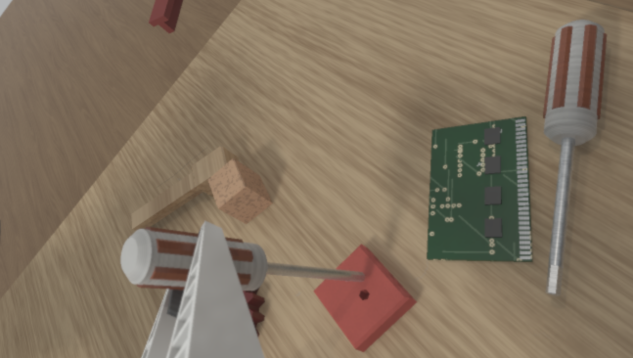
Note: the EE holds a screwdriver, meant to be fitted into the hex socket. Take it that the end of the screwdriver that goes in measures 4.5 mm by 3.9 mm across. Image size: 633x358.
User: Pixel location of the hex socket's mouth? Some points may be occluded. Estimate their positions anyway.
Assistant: (364, 294)
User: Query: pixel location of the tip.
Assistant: (361, 277)
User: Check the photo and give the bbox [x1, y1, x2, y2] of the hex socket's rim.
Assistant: [359, 289, 369, 300]
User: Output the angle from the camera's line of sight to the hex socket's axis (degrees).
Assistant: 28
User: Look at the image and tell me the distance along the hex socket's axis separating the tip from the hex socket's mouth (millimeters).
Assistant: 3.3
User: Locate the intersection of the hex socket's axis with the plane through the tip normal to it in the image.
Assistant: (360, 293)
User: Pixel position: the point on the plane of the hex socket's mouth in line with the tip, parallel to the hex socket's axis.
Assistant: (365, 278)
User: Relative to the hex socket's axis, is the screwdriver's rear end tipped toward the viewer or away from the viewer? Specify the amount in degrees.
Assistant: 6° away
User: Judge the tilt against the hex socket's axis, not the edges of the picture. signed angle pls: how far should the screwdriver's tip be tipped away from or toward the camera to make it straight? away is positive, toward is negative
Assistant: +6°
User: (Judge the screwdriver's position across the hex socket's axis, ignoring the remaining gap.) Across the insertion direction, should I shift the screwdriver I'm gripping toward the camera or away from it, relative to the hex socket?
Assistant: I should shift it toward the camera.
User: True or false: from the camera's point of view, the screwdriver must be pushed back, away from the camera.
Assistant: False
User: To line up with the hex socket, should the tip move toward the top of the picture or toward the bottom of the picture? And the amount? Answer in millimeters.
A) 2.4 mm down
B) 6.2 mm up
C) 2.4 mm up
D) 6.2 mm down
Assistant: D
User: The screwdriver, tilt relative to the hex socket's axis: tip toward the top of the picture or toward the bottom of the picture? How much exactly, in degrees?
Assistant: 15° up
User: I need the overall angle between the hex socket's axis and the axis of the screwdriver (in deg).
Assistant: 16
